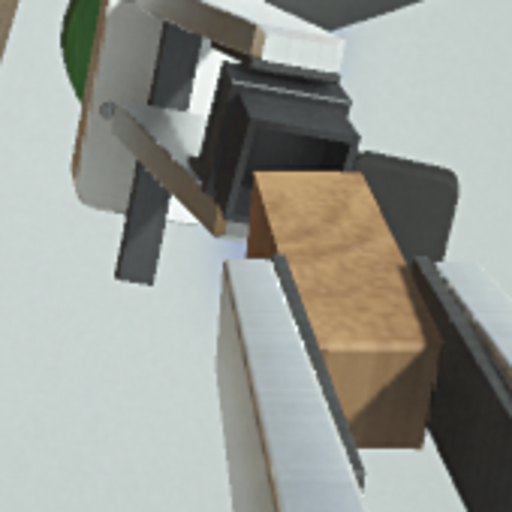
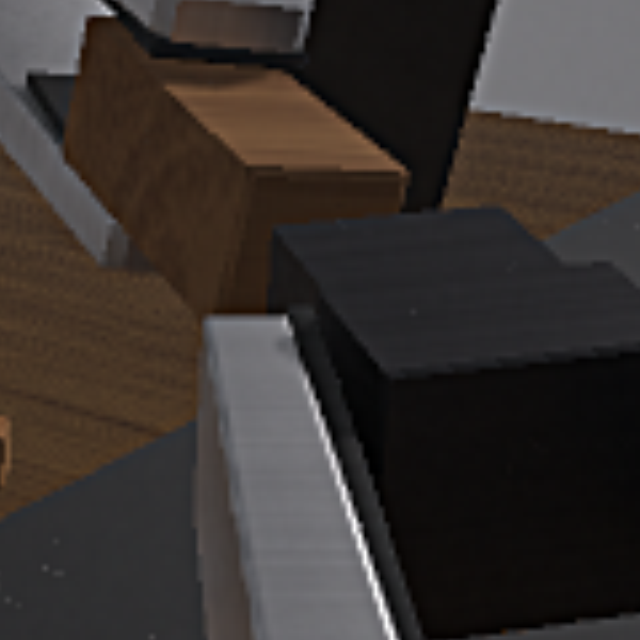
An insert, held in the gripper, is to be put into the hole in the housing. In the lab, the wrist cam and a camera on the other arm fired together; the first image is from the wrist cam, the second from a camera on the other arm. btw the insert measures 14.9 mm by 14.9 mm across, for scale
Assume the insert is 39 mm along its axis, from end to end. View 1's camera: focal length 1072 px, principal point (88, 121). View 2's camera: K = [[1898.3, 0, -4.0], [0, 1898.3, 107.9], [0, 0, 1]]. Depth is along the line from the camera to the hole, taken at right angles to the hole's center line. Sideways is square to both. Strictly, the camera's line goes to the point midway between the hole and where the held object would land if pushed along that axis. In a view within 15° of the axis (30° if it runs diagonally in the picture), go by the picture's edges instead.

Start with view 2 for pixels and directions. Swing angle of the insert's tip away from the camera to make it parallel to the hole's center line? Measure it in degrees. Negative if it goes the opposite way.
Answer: -3
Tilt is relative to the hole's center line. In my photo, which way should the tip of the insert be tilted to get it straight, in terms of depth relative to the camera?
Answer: Toward the camera
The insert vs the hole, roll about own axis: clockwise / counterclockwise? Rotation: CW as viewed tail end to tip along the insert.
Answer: counterclockwise
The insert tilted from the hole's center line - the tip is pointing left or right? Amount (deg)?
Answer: 4° right
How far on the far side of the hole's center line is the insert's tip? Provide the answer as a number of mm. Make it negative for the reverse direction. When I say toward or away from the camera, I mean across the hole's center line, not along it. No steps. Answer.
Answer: 2.0
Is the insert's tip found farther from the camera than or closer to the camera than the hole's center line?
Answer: farther
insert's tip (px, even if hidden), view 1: (301, 215)
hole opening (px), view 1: (291, 179)
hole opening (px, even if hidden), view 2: (378, 323)
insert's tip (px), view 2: (313, 255)
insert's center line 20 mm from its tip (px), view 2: (216, 161)
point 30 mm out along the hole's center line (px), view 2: (245, 165)
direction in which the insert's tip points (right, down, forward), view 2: [0.29, 0.36, -0.89]
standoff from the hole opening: 15.3 mm
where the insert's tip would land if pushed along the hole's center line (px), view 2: (386, 344)
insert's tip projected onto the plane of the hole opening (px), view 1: (281, 172)
